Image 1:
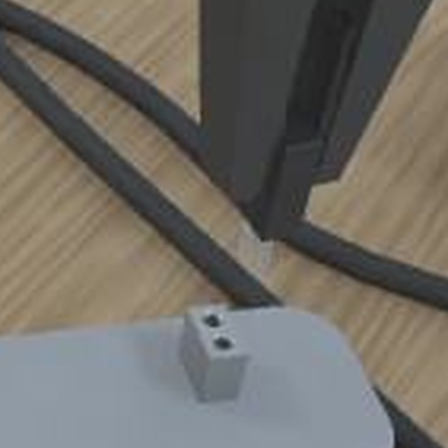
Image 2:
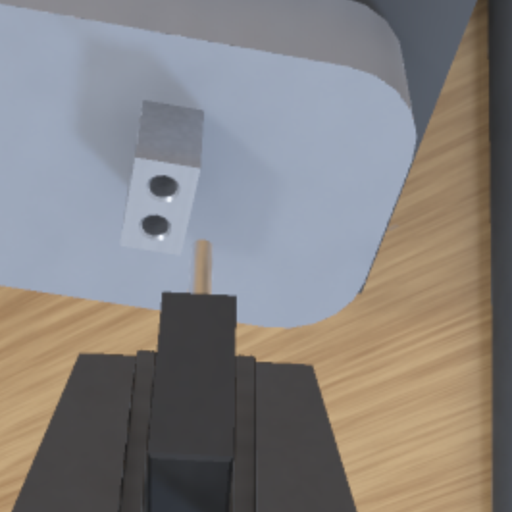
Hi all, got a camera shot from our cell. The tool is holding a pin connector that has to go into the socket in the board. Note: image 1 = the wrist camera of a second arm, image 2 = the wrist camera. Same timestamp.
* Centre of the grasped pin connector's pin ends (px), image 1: (250, 261)
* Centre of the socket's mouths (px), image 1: (218, 330)
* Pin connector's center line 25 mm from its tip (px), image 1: (285, 125)
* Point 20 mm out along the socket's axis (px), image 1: (242, 230)
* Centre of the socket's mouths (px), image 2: (158, 208)
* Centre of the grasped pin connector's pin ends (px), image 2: (201, 268)
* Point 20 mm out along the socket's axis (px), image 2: (143, 355)
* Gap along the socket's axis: 11 mm
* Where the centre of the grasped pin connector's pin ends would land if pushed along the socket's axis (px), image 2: (205, 193)
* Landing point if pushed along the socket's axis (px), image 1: (237, 315)

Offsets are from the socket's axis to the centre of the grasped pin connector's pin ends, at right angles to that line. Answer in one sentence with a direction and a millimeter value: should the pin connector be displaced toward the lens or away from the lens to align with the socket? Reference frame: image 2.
It should be displaced 2 mm away from the lens.

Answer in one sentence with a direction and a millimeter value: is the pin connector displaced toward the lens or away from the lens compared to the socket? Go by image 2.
It is displaced 2 mm toward the lens.

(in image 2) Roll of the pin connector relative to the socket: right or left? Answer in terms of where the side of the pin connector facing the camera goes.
Left

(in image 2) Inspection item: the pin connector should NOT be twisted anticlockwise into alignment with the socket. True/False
True

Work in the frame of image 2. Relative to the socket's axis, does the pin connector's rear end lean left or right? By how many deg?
0°

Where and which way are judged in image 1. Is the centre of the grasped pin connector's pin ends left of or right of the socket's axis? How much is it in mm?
Right, 2 mm

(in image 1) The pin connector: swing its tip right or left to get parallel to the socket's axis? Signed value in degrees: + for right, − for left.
0

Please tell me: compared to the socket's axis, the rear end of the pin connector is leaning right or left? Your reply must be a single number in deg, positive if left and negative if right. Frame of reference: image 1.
0

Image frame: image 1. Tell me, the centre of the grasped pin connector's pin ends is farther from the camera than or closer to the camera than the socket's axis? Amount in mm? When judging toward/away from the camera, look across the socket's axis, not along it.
Farther, 5 mm

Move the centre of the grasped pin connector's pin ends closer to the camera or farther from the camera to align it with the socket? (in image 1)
Closer
